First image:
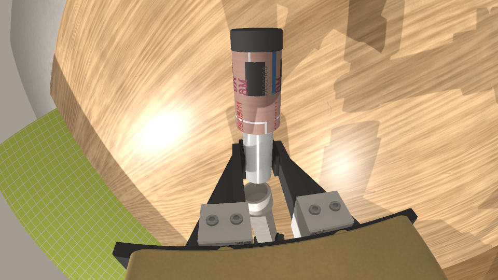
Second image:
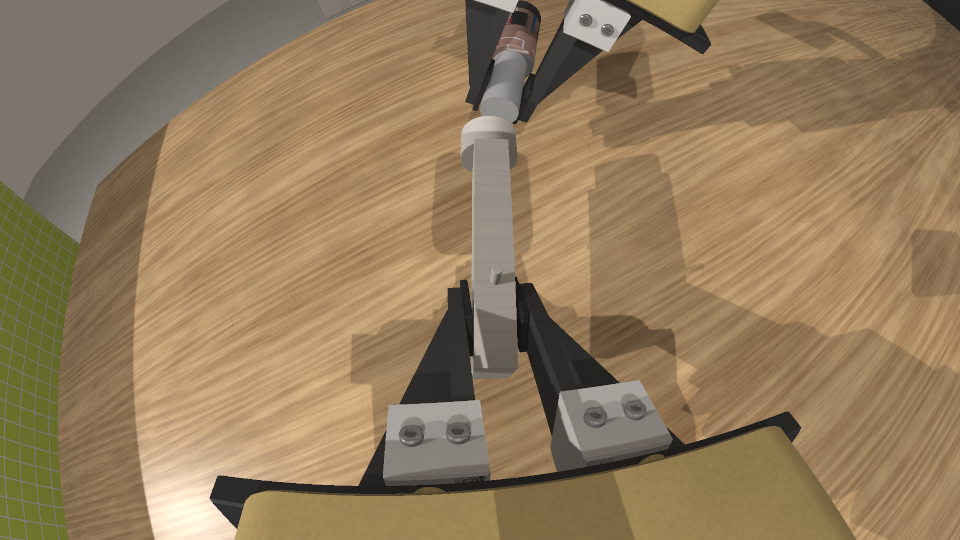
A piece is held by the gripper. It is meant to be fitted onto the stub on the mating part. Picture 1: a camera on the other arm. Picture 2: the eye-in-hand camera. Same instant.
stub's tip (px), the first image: (258, 174)
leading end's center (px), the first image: (254, 191)
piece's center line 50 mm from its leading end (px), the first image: (266, 232)
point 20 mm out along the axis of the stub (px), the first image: (258, 197)
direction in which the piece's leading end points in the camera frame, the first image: [-0.21, -0.83, -0.52]
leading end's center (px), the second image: (488, 134)
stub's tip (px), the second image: (499, 111)
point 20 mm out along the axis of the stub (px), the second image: (491, 147)
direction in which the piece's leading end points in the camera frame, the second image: [0.00, -0.92, 0.39]
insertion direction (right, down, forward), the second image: [0.18, -0.90, 0.40]
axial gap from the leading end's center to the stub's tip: 14.1 mm
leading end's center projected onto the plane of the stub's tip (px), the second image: (494, 109)
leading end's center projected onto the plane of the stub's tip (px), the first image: (254, 175)
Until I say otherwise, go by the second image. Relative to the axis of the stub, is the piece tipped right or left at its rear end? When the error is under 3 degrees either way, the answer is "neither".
right
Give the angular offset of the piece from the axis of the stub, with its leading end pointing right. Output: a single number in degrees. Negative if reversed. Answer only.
-10
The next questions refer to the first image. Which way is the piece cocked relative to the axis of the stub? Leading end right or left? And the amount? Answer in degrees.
left, 10 degrees
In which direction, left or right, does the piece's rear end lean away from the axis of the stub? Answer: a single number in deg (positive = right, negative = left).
10
